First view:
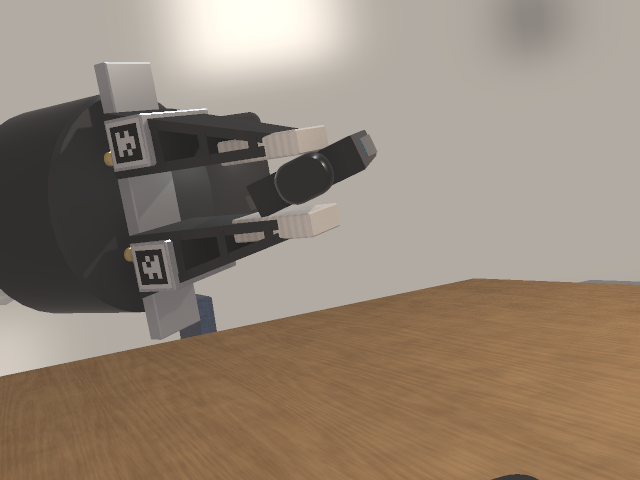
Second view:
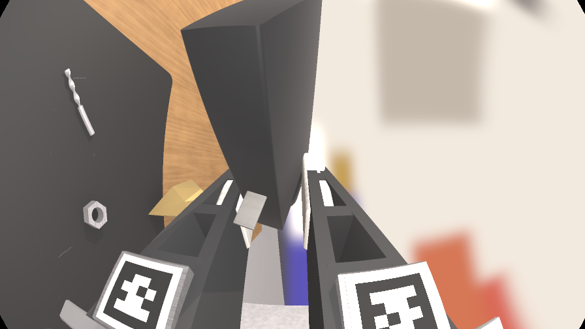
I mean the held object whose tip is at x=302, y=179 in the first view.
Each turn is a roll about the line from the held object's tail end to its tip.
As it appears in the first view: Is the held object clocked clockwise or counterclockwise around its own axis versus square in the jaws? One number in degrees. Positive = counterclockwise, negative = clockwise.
17
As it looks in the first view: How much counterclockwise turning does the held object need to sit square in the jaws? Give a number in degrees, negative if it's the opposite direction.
-17
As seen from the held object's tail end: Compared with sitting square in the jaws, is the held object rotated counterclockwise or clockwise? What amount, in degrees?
Clockwise, 17 degrees
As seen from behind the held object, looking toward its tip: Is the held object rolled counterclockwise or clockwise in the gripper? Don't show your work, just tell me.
Clockwise
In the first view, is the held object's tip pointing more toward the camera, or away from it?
Toward
